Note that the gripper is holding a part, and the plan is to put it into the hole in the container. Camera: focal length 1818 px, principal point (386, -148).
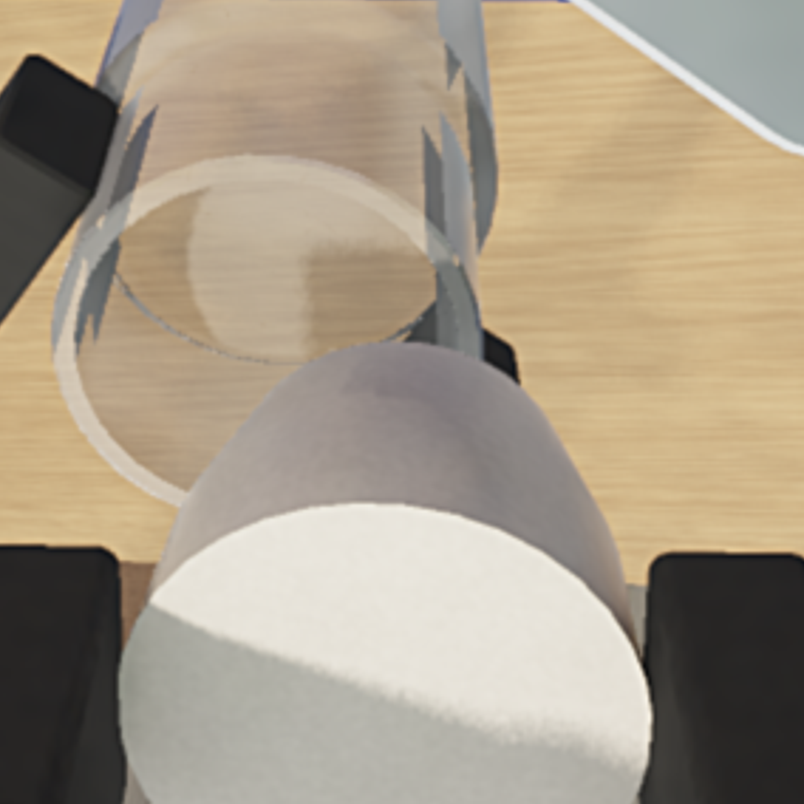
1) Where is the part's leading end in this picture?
(402, 481)

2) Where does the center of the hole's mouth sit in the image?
(266, 349)

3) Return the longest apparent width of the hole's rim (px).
384 px

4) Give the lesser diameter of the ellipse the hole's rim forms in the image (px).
327 px

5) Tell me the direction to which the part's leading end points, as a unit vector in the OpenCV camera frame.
[0.07, -0.34, 0.94]

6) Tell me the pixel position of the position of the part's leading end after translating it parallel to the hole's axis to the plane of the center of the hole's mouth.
(401, 340)

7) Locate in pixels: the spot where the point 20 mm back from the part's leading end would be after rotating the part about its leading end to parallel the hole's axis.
(403, 692)

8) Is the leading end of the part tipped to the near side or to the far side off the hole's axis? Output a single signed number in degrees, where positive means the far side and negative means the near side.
-1

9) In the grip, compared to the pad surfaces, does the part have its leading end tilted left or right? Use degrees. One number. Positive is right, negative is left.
3

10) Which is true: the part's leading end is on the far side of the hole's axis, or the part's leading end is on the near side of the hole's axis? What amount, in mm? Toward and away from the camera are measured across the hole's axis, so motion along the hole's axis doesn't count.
Near side, 1.6 mm

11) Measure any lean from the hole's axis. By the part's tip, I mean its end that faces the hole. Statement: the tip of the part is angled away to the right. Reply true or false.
true

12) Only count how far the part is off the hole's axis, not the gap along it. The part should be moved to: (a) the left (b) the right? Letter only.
a

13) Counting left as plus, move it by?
11.0 mm
